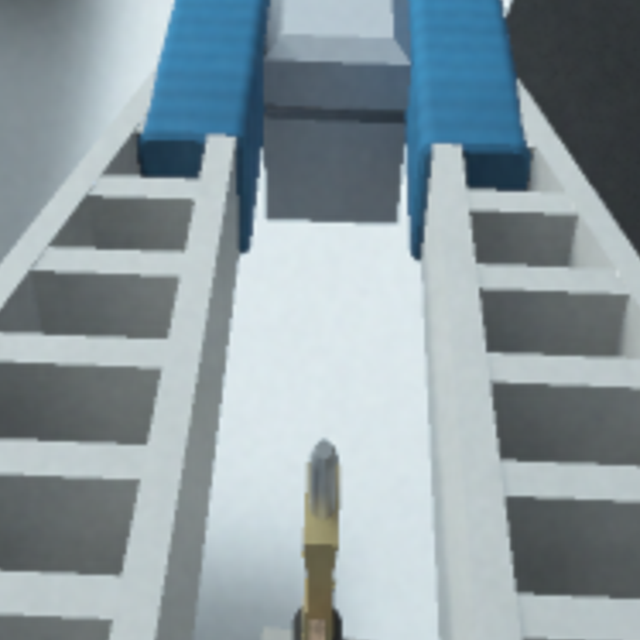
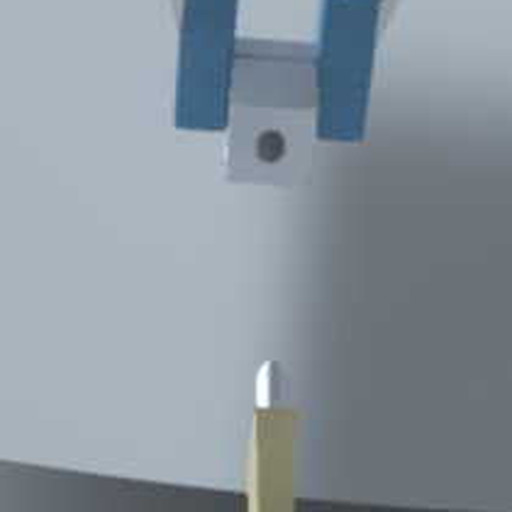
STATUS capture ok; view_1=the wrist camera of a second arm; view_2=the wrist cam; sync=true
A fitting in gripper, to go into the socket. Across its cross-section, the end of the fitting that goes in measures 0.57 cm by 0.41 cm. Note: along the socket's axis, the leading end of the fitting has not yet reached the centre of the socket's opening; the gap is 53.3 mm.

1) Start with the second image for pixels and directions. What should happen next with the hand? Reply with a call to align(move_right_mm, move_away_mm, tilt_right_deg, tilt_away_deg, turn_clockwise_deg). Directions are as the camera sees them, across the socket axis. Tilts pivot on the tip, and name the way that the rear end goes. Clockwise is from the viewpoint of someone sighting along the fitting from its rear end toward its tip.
align(-0.2, 0.0, 0, 0, 0)

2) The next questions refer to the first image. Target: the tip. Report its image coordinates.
(324, 448)

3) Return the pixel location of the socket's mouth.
(333, 174)

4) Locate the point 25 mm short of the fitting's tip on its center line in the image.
(320, 542)

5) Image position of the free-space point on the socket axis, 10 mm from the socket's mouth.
(330, 235)

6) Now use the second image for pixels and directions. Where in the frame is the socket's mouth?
(270, 147)

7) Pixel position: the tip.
(271, 369)

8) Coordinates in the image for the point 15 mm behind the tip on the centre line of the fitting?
(271, 451)

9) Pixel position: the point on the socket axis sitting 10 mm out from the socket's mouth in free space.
(270, 182)

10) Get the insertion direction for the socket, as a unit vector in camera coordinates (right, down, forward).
[0.00, -0.44, 0.90]

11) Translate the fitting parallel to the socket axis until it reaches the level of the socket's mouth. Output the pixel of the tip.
(271, 147)

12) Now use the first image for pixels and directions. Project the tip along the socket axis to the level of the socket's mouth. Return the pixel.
(334, 174)
